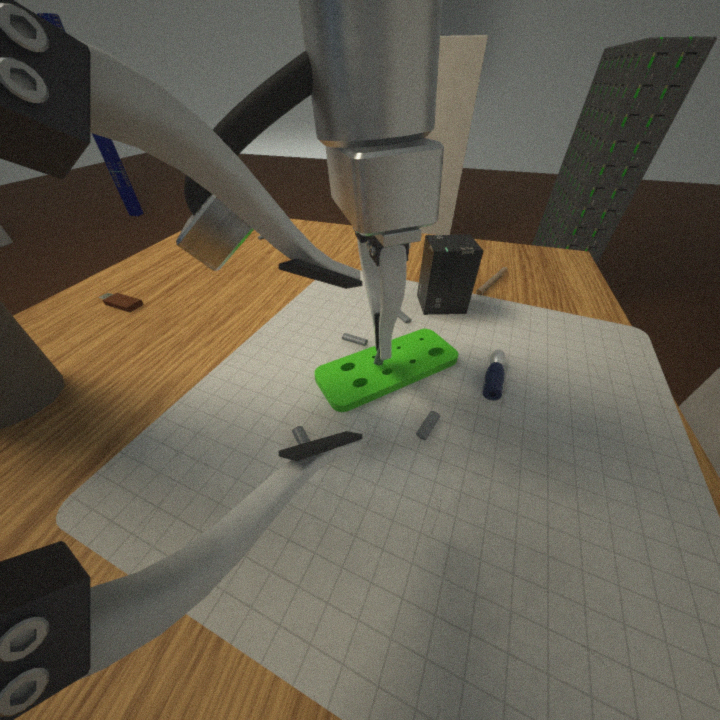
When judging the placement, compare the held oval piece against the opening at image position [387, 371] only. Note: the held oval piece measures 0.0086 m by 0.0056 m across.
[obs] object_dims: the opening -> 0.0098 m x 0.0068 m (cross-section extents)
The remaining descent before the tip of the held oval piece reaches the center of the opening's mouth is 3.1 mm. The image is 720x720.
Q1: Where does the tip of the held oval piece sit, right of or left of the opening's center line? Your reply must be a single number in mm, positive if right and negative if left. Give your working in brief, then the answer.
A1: Lower end at (377, 363), opening at (387, 371)
Gap along the axis ≈ 3.1 mm
Pushed straight in, it lands at (377, 366)
Its miss has a component of 10.0 px left
Scale that way ≈ 1.17 px/mm
Offset = 10.0 / 1.17 = 8.5 mm
Final answer: -8.5
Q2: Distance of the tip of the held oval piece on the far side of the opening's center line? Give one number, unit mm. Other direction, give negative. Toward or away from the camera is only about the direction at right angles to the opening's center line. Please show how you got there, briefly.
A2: Lower end at (377, 363), opening at (387, 371)
Gap along the axis ≈ 3.1 mm
Pushed straight in, it lands at (377, 366)
Its miss has a component of 4.8 px away from the camera
Scale that way ≈ 0.8 px/mm
Offset = 4.8 / 0.8 = 6.0 mm
Final answer: +6.0
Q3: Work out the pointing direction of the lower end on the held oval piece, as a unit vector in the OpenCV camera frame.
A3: [-0.21, 0.69, 0.69]
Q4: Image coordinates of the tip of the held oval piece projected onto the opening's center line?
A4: (387, 368)
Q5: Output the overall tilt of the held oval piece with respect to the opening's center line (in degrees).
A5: 12
